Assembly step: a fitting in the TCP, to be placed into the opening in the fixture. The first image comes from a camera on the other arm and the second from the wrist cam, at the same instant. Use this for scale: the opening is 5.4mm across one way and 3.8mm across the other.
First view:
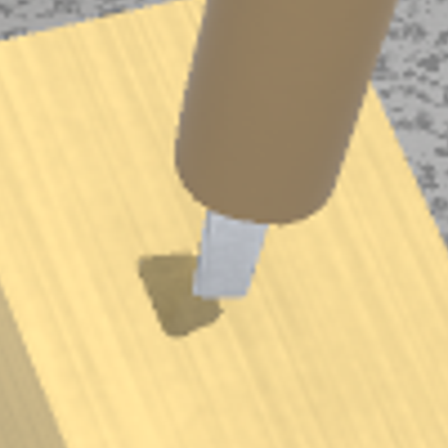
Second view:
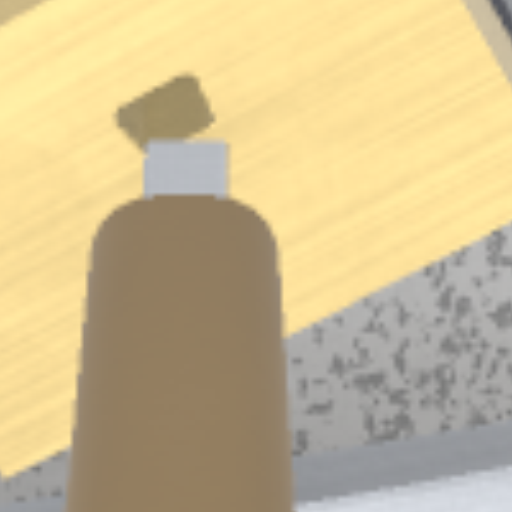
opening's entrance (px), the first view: (181, 290)
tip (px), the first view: (224, 265)
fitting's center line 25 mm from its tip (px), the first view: (285, 50)
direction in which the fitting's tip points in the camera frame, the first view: [-0.19, 0.42, 0.89]
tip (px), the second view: (186, 163)
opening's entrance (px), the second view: (166, 117)
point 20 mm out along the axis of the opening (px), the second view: (174, 283)
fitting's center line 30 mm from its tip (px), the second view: (182, 401)
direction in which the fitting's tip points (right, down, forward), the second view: [0.02, -0.43, 0.90]
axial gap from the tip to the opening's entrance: 2.1 mm
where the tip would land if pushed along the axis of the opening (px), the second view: (185, 147)
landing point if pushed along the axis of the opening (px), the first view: (216, 282)
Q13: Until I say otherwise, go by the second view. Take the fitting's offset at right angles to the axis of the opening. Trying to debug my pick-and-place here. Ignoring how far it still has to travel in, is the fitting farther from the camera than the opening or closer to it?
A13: Farther
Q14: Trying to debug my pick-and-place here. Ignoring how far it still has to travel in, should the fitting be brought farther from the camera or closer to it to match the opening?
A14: Closer
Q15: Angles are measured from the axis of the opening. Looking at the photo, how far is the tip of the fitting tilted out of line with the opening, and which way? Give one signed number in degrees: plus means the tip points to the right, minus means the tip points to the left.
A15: 2°
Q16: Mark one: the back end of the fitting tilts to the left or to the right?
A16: left
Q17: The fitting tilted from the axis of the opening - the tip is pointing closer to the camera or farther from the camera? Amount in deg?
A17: farther, 4°
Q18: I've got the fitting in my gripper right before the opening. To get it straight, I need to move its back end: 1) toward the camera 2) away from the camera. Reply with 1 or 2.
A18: 2
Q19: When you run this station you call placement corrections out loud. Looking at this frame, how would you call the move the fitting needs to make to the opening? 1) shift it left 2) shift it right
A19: 1
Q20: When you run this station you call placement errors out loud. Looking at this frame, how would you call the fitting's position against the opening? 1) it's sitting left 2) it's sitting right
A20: 2
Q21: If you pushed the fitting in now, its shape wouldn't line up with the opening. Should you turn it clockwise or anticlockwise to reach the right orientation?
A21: Turn it anticlockwise.
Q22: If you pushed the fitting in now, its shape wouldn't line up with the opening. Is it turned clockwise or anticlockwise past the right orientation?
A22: It's turned clockwise past it.
